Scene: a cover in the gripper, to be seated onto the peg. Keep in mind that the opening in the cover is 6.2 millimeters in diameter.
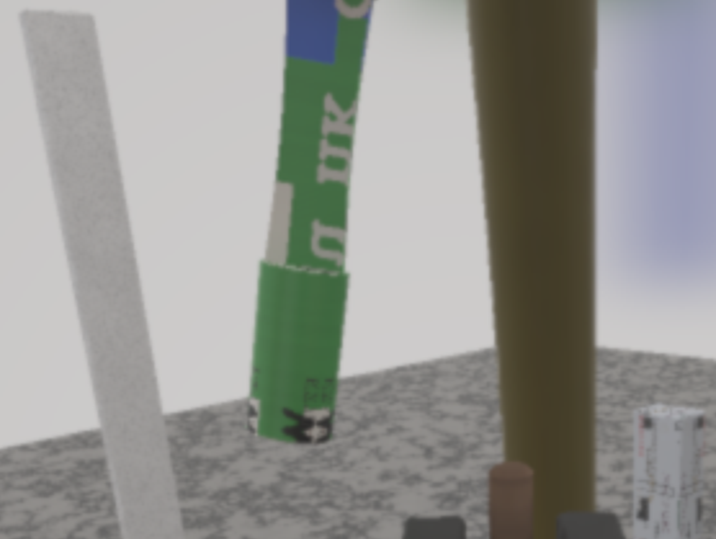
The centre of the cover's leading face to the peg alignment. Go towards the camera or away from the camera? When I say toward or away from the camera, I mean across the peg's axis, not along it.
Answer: Towards
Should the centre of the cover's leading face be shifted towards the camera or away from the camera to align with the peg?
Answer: Towards
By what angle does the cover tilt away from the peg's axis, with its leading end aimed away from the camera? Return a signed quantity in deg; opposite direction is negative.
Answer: 0
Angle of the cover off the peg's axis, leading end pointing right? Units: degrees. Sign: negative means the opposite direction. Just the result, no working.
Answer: -10
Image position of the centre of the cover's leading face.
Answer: [289, 434]
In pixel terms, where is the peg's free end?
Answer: [510, 465]
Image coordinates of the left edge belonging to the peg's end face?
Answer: [494, 466]
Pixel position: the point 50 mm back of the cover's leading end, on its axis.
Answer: [329, 13]
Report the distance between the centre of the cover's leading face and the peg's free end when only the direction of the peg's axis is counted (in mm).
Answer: 2.0 mm
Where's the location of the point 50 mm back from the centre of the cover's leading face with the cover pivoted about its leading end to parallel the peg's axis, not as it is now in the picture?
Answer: [248, 5]
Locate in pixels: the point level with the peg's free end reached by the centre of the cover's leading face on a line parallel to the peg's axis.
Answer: [290, 448]
